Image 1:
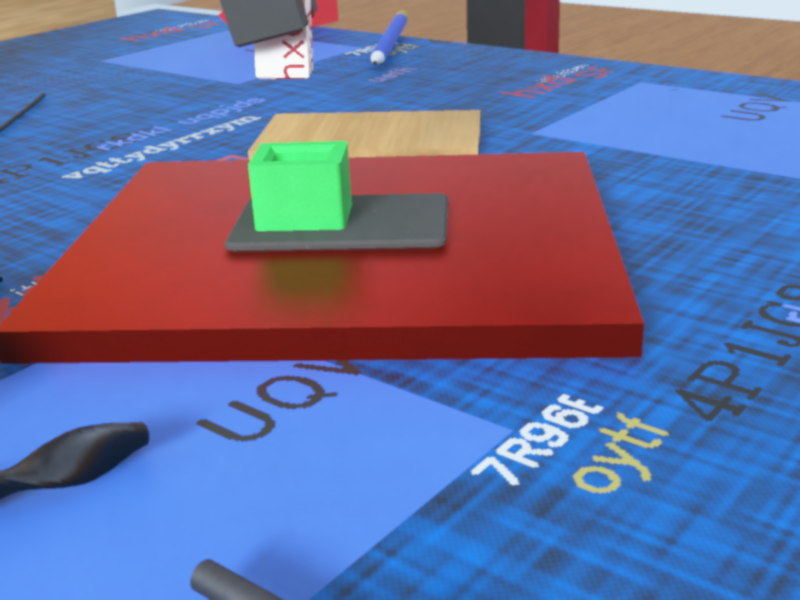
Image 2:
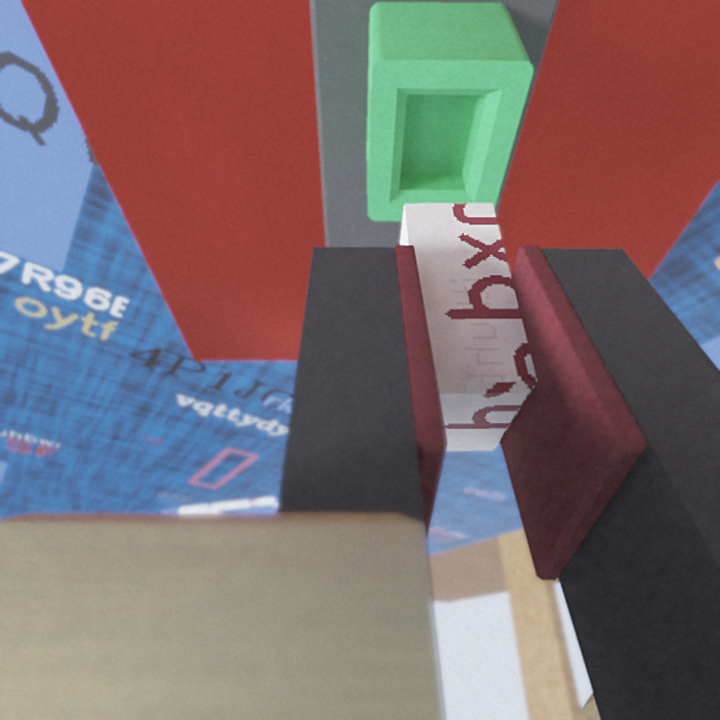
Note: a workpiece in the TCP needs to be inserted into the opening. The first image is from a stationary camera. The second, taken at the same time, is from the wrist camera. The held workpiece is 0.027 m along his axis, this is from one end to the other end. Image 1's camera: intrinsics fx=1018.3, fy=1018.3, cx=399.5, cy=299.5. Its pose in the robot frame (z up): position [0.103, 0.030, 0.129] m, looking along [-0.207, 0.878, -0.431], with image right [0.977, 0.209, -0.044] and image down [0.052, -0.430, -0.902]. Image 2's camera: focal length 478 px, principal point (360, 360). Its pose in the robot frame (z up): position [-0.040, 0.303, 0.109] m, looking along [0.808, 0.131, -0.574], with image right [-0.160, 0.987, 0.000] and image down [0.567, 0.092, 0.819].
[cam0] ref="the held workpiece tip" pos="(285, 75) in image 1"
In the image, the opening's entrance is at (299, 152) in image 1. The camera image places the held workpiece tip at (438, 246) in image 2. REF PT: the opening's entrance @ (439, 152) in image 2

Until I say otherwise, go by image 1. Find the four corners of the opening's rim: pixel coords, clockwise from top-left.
(275, 147), (328, 146), (323, 158), (268, 159)

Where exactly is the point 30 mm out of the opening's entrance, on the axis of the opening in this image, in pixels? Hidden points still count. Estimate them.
(290, 56)

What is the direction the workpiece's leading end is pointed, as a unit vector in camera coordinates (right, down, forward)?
[0.01, 0.91, 0.42]

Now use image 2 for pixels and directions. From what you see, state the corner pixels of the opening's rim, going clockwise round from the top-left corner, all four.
(407, 99), (488, 100), (466, 196), (399, 195)

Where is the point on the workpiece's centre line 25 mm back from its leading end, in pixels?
(463, 412)

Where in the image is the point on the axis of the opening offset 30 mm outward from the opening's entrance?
(461, 281)

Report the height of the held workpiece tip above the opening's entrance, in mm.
25.1 mm

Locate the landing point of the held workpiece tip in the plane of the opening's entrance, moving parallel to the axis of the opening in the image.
(424, 143)

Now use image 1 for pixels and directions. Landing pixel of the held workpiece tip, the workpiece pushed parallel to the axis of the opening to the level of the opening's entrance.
(292, 155)

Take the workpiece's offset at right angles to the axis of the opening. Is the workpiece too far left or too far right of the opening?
left

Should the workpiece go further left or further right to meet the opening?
right

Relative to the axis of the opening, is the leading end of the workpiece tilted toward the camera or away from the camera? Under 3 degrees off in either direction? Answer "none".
none

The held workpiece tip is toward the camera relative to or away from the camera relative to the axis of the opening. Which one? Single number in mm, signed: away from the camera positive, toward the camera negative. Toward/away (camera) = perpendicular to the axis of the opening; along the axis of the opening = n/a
-2.5

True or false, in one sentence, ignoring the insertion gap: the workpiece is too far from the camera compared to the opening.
False, it is not too far from the camera.

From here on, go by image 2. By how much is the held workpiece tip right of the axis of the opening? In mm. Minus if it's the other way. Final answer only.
-2.3
